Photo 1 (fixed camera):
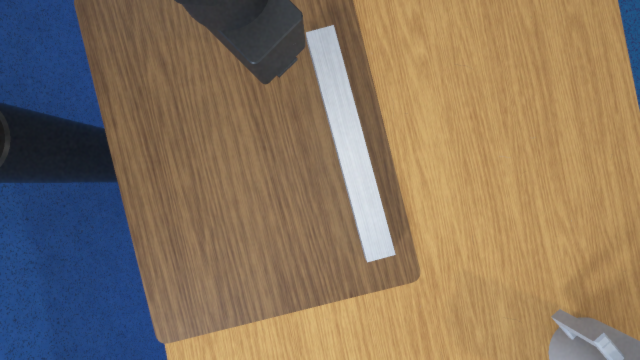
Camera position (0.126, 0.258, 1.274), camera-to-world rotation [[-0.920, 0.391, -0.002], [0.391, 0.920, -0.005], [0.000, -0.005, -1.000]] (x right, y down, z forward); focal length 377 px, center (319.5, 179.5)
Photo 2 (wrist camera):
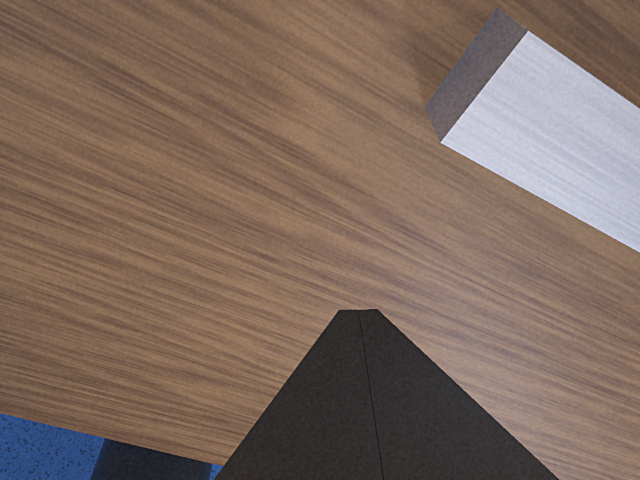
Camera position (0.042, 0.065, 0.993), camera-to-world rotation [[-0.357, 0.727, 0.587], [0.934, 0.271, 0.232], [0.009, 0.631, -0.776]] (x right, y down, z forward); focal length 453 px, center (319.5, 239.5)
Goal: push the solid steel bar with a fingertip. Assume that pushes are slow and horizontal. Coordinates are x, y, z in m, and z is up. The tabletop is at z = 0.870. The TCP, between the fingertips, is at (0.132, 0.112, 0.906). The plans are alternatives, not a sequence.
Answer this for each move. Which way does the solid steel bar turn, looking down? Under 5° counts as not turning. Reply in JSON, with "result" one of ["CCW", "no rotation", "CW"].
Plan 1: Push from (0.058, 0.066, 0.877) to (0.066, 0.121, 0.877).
{"result": "no rotation"}
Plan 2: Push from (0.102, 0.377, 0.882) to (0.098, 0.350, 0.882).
{"result": "no rotation"}
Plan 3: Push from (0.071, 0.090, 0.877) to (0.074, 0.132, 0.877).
{"result": "no rotation"}
